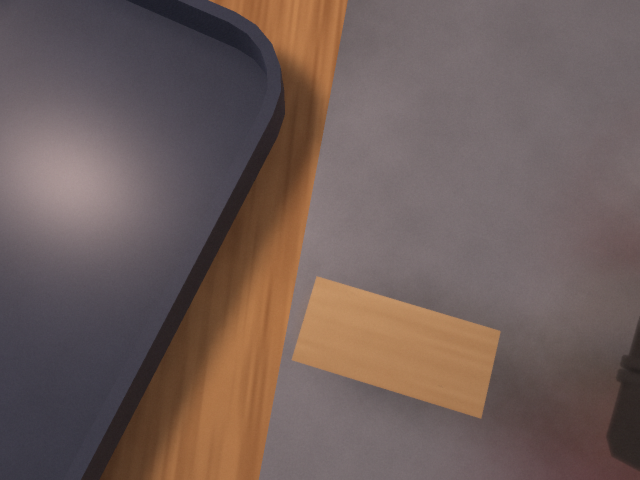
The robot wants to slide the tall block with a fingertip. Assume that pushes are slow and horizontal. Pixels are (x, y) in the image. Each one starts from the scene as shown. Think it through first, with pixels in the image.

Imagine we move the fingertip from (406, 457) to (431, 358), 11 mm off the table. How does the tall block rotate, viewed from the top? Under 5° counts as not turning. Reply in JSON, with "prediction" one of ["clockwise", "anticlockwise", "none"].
Center of mass: (383, 340)
Looking along the push, its line passes 24 mm right of the center of mass.
Pushing on the right turns it counterclockwise.
Answer: {"prediction": "anticlockwise"}

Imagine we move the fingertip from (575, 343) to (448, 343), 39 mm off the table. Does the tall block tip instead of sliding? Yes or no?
Center of mass: (383, 340)
The push is 39 mm up, and the edge of the base is 32 mm past the center of mass.
Tipping takes table friction over about 0.8, and most tables have less.
Answer: No

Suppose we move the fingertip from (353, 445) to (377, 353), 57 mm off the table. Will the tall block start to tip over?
Center of mass: (383, 340)
The push is 57 mm up, and the edge of the base is 14 mm past the center of mass.
Tipping takes table friction over about 0.2, and most tables have more.
Answer: Yes.

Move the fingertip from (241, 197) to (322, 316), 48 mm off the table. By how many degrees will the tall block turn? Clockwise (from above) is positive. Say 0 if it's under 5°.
Center of mass: (383, 340)
Looking along the push, its line passes 14 mm right of the center of mass.
Pushing on the right turns it counterclockwise.
Answer: -8
